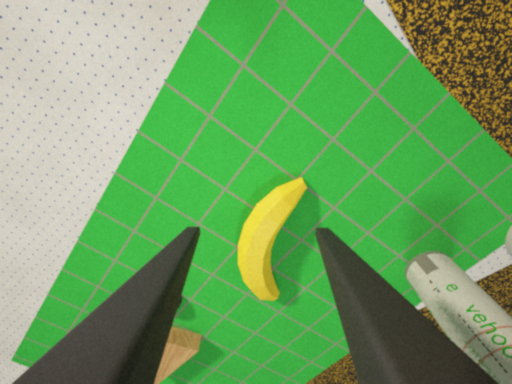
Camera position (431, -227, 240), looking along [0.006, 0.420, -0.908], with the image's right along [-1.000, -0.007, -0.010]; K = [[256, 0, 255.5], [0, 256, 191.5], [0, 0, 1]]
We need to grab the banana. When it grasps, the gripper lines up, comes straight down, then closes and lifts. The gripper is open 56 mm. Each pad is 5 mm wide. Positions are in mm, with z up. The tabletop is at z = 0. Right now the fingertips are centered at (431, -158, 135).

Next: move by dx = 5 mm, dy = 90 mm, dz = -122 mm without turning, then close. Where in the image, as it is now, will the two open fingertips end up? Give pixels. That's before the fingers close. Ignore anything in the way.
(226, 237) and (278, 237)

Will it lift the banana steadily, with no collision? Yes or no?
Yes
